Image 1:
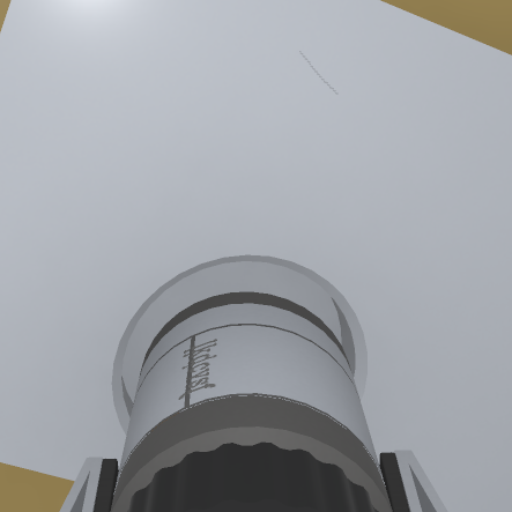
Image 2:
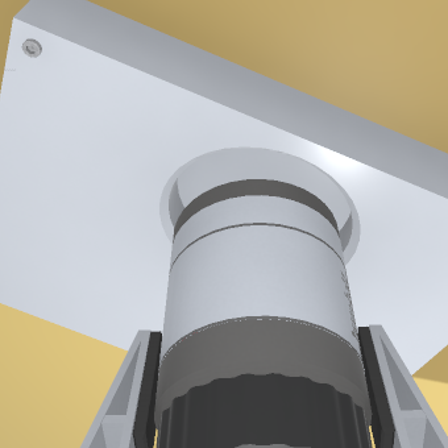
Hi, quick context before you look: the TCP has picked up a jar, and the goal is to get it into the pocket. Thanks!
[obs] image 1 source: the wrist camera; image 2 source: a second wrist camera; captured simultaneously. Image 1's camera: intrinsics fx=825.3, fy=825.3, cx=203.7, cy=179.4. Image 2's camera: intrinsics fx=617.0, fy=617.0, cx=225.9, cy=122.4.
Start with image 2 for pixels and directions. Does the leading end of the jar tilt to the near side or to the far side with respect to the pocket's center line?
far side
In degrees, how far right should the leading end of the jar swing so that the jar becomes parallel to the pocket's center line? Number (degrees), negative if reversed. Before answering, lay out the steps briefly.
Leading end at [255, 234]
50 mm back along its center line: [262, 427]
If it were straight, that would be at [220, 425]
The difference has a component of 42.0 px right
At about 5.22 px/mm, that's 42.0 / 5.22 = 8.0 mm
Its rear end leans asin(8.0 / 50) = 9° that way, so its leading end points left
Answer: 9
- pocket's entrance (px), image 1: [242, 377]
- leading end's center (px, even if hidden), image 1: [245, 385]
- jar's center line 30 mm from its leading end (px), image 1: [248, 477]
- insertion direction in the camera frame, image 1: [-0.13, -0.25, 0.96]
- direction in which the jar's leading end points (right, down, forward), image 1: [0.03, -0.26, 0.96]
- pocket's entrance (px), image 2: [257, 225]
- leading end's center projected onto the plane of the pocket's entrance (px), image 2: [257, 225]
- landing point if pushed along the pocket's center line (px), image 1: [242, 377]
